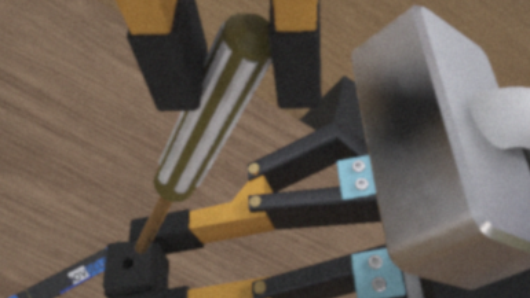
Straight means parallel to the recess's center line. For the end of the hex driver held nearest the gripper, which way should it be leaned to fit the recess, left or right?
left
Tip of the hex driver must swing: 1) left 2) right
2
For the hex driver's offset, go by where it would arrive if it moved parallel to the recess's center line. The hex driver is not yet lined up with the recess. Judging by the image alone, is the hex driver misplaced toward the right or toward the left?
Toward the right
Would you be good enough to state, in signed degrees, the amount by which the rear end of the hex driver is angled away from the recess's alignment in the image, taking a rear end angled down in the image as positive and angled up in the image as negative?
-3.8°
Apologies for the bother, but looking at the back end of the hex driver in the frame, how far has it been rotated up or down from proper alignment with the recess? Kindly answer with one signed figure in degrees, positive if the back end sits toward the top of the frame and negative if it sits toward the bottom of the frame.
+3.8°
